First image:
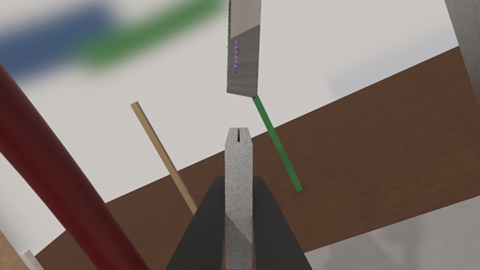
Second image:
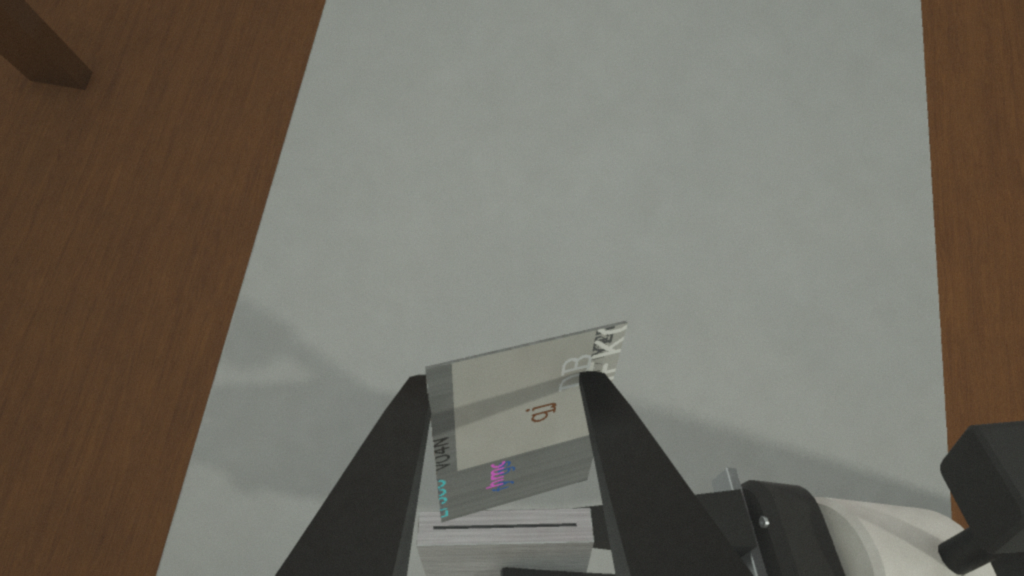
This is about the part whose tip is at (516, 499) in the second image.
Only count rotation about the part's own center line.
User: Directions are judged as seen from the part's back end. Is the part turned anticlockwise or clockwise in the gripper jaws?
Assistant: Anticlockwise
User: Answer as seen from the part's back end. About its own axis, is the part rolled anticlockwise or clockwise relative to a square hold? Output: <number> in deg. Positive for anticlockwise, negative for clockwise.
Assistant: 17
